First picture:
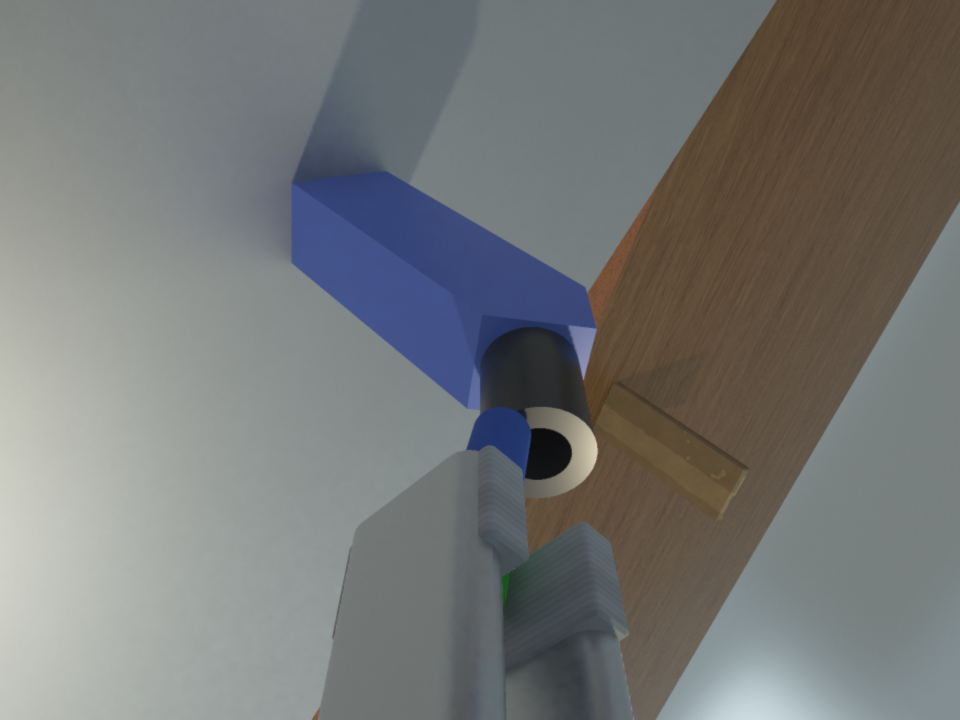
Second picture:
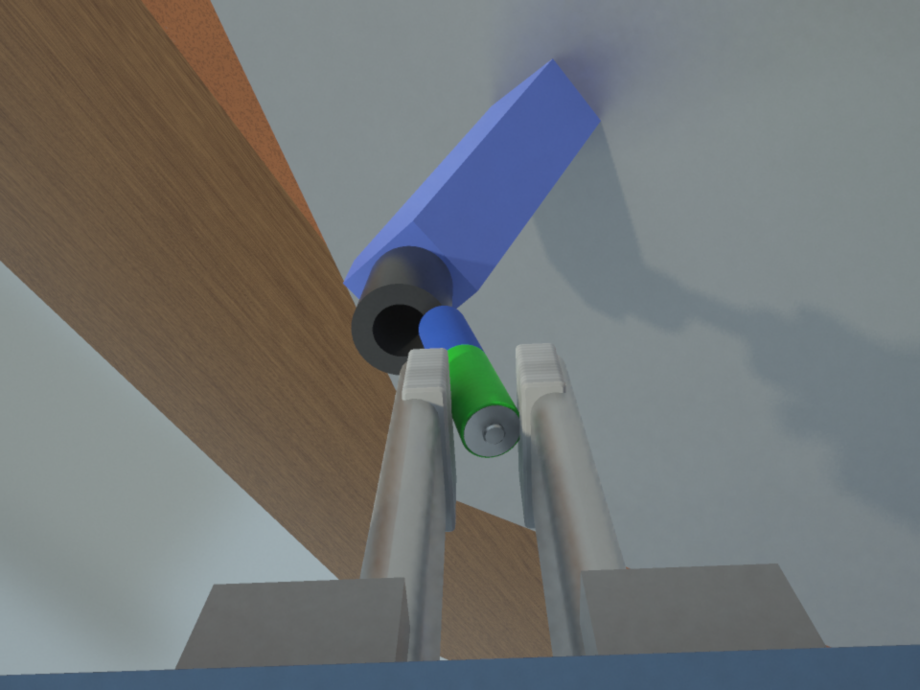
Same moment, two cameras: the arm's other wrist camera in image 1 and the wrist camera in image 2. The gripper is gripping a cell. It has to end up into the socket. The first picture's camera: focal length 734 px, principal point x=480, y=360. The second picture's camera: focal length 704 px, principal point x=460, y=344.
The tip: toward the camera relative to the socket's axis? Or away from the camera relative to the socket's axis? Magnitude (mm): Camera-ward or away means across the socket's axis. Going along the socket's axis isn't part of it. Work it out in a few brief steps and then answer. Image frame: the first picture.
The first picture: tip at x=502, y=432, socket at x=538, y=454
The second picture: tip at x=442, y=327, socket at x=400, y=330
Let g be the gap along the axis, d the offset away from the first picture's camera, and s the offset to the right in the first picture
s ≈ -6.3 mm
In the first picture it looks -4.6 mm out along the axis: 0.64 g + 0.77 d + 0.03 s = -4.6
In the second picture it looks 8.6 mm across the axis (right is positive): -0.93 d - 0.38 s = 8.6
Solving: g = 1.1 mm, d = -6.7 mm
So: 6.7 mm toward
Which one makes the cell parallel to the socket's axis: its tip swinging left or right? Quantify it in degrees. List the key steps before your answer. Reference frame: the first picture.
Tip at x=502, y=432
10 mm back along its center line: x=495, y=460
If it were straight, that would be at x=503, y=468
The difference has a component of 7.3 px left
At about 5.95 px/mm, that's 7.3 / 5.95 = 1.2 mm
Its rear end leans asin(1.2 / 10) = 7° that way, so its tip points right
So: 7° left
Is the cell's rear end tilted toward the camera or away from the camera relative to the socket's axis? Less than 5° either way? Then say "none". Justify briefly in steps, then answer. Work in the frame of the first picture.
Tip at x=502, y=432
10 mm back along its center line: x=495, y=460
If it were straight, that would be at x=503, y=468
The difference has a component of 8.1 px toward the camera
At about 4.59 px/mm, that's 8.1 / 4.59 = 1.8 mm
Its rear end leans asin(1.8 / 10) = 10° that way, so its tip points away from the camera
So: Toward
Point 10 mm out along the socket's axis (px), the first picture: x=542, y=491
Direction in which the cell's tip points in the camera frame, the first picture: [0.14, -0.38, 0.91]
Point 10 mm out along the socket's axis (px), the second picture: x=396, y=349
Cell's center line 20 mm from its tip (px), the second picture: x=461, y=367
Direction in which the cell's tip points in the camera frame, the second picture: [-0.21, -0.40, 0.89]
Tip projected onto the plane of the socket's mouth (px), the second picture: x=442, y=325
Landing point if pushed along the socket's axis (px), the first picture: x=501, y=428
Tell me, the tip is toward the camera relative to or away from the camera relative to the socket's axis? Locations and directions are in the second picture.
Toward
